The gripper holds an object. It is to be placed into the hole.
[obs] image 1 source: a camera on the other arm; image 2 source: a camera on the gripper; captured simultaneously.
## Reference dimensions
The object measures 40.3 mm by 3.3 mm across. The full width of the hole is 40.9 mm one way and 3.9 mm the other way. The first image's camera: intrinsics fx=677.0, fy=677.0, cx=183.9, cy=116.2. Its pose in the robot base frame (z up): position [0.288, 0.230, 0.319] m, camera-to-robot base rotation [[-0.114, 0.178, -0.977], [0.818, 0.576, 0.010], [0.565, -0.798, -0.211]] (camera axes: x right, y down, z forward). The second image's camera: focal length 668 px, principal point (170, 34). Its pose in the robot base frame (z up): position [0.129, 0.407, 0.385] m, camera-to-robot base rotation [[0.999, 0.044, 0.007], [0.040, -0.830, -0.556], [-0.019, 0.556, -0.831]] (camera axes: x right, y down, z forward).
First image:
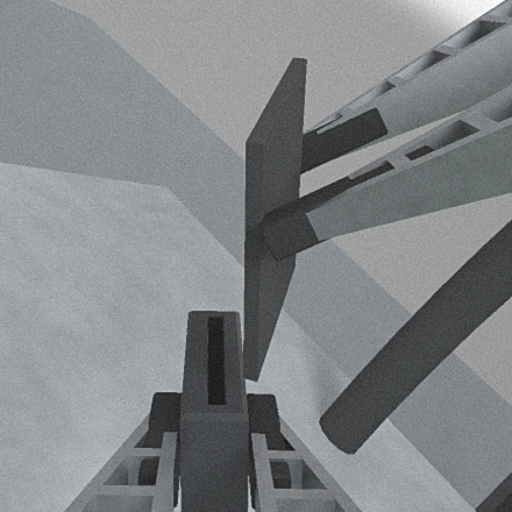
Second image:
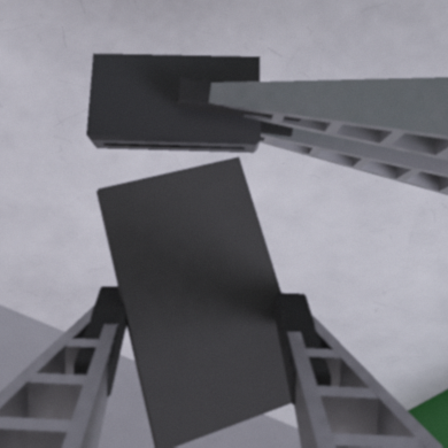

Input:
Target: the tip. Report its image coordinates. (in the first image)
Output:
(271, 317)
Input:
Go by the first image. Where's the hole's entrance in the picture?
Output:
(215, 354)
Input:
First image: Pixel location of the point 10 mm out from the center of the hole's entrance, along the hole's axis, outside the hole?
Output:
(215, 317)
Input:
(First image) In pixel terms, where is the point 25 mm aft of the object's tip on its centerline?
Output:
(274, 235)
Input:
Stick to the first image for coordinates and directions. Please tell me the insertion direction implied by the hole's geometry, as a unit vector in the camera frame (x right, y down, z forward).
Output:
[0.01, 0.98, 0.18]
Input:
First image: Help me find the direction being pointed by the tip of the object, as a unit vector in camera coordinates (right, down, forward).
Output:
[0.03, 0.89, 0.46]
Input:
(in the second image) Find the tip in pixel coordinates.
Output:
(169, 173)
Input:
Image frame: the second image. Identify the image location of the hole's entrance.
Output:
(173, 146)
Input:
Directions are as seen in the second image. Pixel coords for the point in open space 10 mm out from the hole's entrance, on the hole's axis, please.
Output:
(172, 181)
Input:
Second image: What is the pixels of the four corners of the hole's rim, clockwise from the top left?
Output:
(103, 143), (244, 147), (243, 149), (105, 145)
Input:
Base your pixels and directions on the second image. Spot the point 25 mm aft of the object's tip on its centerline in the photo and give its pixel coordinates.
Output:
(195, 268)
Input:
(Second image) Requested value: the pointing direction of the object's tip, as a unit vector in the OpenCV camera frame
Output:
[-0.26, -0.90, 0.35]
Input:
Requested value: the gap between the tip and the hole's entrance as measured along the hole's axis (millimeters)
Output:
10
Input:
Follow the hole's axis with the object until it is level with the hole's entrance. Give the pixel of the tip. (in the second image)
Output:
(171, 136)
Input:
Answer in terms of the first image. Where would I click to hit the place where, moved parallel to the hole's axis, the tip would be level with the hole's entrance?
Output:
(271, 355)
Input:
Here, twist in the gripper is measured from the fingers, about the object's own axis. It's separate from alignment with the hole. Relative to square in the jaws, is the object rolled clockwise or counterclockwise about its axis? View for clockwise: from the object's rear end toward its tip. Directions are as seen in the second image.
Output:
Clockwise
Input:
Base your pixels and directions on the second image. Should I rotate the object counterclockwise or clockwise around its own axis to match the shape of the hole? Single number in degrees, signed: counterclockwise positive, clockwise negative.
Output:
18.0
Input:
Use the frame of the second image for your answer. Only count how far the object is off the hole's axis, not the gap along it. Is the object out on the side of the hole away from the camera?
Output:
No
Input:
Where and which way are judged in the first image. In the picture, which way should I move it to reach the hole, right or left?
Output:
left
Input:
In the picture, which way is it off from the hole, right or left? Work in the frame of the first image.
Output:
right
